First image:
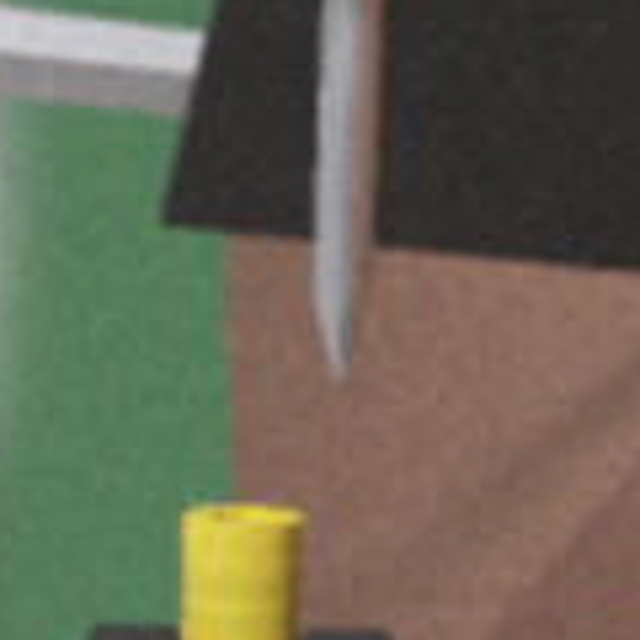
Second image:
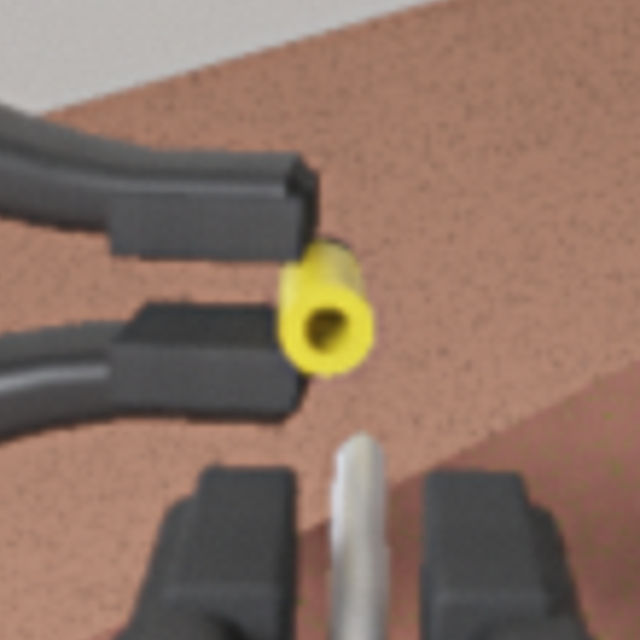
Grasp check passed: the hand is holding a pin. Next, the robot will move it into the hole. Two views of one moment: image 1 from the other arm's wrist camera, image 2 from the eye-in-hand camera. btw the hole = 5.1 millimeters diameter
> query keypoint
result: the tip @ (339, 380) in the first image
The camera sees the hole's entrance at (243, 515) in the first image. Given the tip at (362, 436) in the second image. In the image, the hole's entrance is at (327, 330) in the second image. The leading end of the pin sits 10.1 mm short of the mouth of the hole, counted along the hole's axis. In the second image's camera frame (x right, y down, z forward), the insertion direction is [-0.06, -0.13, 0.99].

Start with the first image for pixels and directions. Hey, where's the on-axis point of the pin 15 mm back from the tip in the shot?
(346, 184)
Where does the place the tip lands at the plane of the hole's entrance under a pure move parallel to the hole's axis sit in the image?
(336, 512)
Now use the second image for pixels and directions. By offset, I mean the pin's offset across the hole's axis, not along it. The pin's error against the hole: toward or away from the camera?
Away
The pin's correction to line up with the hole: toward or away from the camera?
Toward
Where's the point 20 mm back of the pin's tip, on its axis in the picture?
(360, 520)
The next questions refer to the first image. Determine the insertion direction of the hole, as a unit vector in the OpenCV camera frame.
[-0.02, 1.00, 0.02]
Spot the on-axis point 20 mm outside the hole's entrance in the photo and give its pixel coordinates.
(250, 248)
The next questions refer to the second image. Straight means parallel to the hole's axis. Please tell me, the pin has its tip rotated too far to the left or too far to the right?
Too far to the right.
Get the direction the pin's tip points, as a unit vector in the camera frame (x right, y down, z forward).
[0.00, -0.14, 0.99]
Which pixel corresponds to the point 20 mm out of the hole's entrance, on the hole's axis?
(335, 393)
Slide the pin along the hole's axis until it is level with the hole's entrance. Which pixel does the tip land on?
(356, 401)
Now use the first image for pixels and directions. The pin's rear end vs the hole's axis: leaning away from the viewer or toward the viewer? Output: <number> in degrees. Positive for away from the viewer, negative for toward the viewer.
-3.6
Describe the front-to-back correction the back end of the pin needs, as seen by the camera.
Leaning away from the camera
